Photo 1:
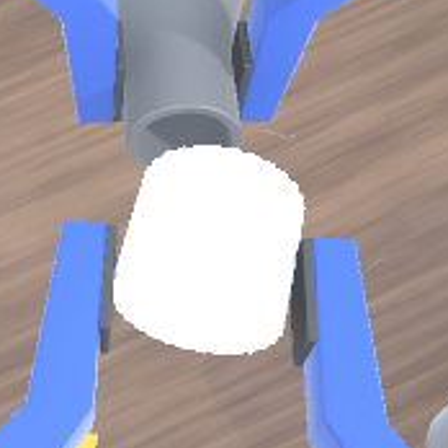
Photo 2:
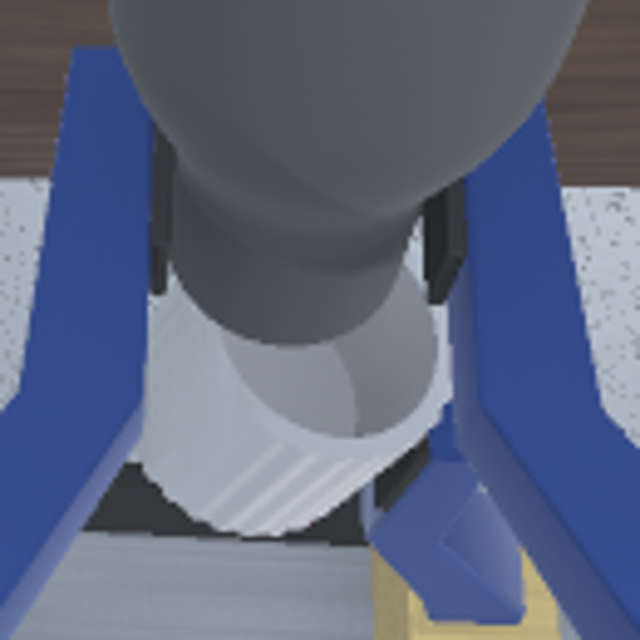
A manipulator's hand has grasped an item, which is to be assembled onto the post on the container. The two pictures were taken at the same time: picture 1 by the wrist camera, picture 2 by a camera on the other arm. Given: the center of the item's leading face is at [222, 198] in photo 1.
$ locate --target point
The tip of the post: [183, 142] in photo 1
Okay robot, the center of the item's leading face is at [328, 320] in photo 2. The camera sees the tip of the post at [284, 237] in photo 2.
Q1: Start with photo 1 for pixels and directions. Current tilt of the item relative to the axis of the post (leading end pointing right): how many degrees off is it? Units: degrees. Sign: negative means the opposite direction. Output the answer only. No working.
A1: 16.7

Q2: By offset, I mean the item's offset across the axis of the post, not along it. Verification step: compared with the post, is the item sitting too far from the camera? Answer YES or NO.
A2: NO

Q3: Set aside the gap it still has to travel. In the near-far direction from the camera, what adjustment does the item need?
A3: Move it farther from the camera.

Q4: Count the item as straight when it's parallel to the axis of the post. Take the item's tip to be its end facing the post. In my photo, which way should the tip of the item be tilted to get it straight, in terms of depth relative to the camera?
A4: Toward the camera
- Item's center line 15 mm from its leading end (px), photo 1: [201, 286]
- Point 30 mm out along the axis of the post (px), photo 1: [201, 323]
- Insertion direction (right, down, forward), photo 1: [-0.06, -0.86, 0.51]
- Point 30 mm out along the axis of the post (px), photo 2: [254, 383]
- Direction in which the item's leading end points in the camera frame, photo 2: [0.35, -0.53, -0.77]
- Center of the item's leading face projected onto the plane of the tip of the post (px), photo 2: [345, 261]
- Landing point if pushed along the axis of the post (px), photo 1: [214, 135]

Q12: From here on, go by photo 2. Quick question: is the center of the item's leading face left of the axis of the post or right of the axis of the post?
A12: Right

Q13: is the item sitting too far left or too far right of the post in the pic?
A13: too far right
